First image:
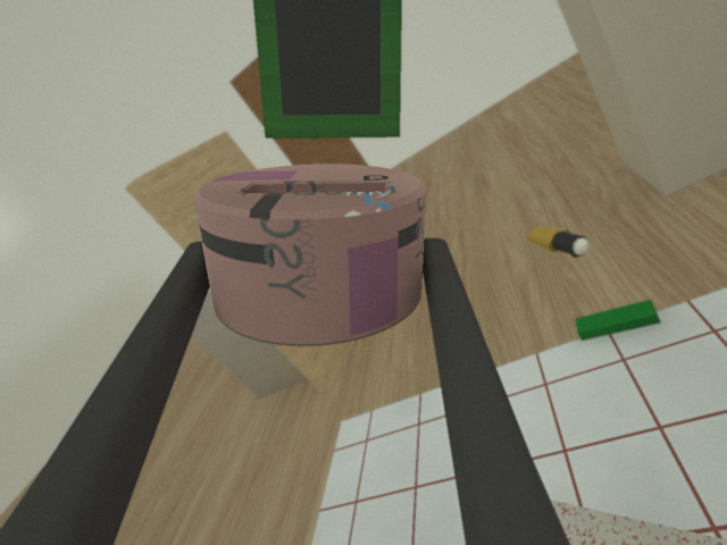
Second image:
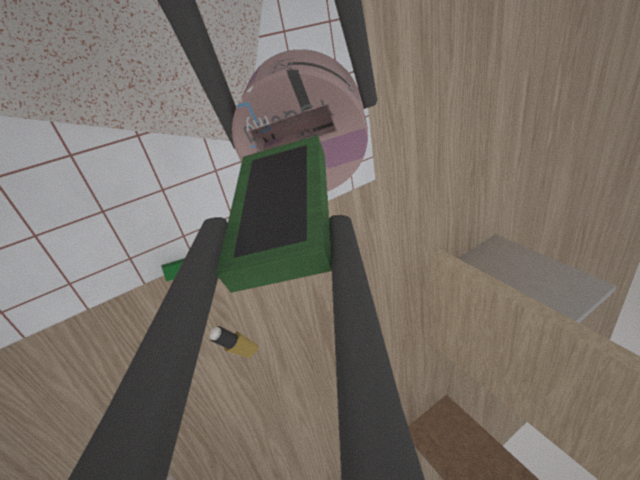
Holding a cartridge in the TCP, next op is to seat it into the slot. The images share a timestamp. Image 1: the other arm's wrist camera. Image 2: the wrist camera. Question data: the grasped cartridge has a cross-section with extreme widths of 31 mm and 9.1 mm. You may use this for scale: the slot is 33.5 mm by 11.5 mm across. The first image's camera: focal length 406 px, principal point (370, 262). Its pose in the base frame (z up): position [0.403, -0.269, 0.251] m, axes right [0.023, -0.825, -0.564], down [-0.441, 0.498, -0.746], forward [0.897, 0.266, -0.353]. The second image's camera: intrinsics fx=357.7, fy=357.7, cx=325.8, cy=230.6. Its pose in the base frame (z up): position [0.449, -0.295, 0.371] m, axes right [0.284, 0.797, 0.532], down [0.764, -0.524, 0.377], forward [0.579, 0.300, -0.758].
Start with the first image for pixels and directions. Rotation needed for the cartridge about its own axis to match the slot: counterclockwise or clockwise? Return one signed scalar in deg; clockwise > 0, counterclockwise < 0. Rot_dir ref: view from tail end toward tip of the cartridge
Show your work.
Across its tip, its midline runs from (270, 138) to (399, 137)
Matched to the slot, that would run from (269, 138) to (399, 137)
So it's rolled about 2° clockwise
So: -2

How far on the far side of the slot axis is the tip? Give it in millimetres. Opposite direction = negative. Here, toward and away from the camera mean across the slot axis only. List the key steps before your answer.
The first image: tip at (334, 137), slot at (316, 186)
The second image: tip at (284, 155), slot at (292, 131)
Let g be the gap along the axis, d the offset away from the first image's camera, and s the offset to the right in the first image
s ≈ 4.8 mm
In the first image it looks 11.3 mm out along the axis: 0.98 g + 0.21 d - 0.01 s = 11.3
In the second image it looks 9.4 mm out along the axis: 0.42 g + 0.75 d + 0.51 s = 9.4
Solving: g = 10.9 mm, d = 3.2 mm
So: 3.2

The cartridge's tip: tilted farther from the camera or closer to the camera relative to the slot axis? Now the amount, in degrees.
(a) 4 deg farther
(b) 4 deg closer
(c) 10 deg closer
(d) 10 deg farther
b

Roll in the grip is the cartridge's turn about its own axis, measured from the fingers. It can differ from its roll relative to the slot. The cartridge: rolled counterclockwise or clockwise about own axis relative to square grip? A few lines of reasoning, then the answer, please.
Across its tip, its midline runs from (270, 138) to (399, 137)
Square in the fingers, that would run from (276, 137) to (397, 137)
So it's rolled about 16° counterclockwise
So: counterclockwise

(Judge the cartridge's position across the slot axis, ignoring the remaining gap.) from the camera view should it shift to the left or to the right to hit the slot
to the left
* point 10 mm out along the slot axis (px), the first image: (314, 143)
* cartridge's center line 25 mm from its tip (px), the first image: (330, 18)
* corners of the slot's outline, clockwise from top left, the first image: (240, 192), (253, 182), (385, 180), (387, 190)
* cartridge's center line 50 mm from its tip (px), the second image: (276, 248)
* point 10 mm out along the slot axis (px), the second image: (291, 143)
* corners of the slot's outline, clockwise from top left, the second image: (249, 131), (327, 105), (336, 131), (261, 155)
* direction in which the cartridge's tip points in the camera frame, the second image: [-0.04, -0.70, 0.71]
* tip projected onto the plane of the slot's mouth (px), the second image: (286, 142)
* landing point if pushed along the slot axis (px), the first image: (336, 182)
